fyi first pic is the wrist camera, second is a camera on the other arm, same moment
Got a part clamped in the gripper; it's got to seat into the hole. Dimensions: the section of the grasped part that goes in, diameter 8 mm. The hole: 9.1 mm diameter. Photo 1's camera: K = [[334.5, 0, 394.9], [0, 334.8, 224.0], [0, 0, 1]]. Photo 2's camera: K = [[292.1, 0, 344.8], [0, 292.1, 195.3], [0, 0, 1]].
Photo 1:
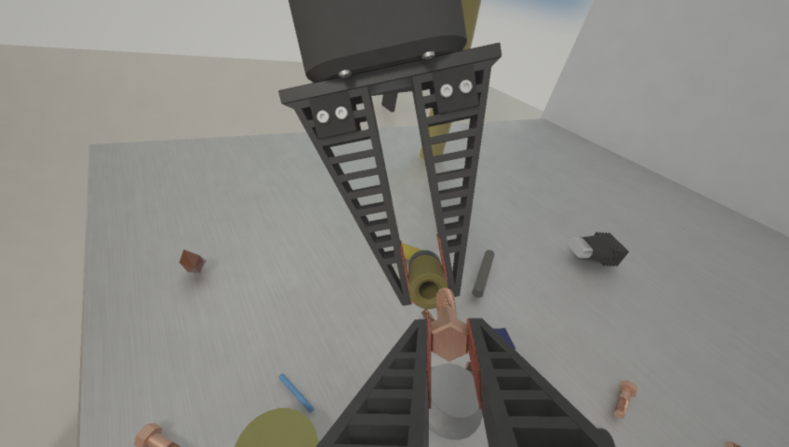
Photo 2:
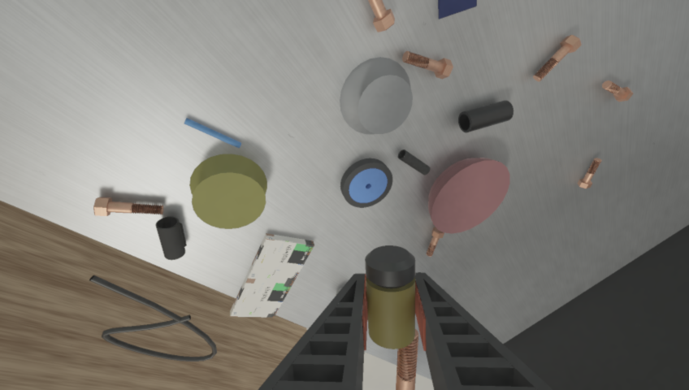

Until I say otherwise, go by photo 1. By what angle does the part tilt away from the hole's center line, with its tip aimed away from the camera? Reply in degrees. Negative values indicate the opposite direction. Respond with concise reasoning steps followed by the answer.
If it were straight, the part would be seen about 28° from end-on
It's seen about 23° from end-on
Its back end leans 28 - 23 = 5° towards the camera, so its tip points away from the camera
So: +5
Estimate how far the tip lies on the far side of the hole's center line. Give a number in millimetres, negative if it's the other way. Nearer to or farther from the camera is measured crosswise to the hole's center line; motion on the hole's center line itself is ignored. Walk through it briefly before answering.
Photo 1: tip at (445, 295), hole at (428, 292)
Photo 2: tip at (408, 331), hole at (391, 332)
Let g be the gap along the axis, d the offset away from photo 1's camera, and s the offset to the right in photo 1
s ≈ 6.8 mm
In photo 1 it looks 2.7 mm out along the axis: 0.45 g + 0.89 d - 0.04 s = 2.7
In photo 2 it looks -0.5 mm out along the axis: 0.76 g - 0.65 d - 0.01 s = -0.5
Solving: g = 1.6 mm, d = 2.5 mm
So: +2.5
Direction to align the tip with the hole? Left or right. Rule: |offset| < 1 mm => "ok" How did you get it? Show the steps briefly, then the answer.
Tip at (445, 295), hole at (428, 292)
Gap along the axis ≈ 1.6 mm
Pushed straight in, it lands at (444, 294)
Its miss has a component of 15.0 px right
Scale that way ≈ 2.21 px/mm
Offset = 15.0 / 2.21 = 6.8 mm
So: Left
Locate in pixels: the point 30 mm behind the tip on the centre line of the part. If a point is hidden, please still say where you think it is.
(448, 328)
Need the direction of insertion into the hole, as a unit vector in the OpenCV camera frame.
[0.02, -0.26, 0.96]
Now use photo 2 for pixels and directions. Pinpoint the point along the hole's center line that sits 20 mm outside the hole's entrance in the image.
(392, 373)
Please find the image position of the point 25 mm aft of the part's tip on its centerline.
(405, 386)
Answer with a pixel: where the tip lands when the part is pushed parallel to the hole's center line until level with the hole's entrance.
(408, 328)
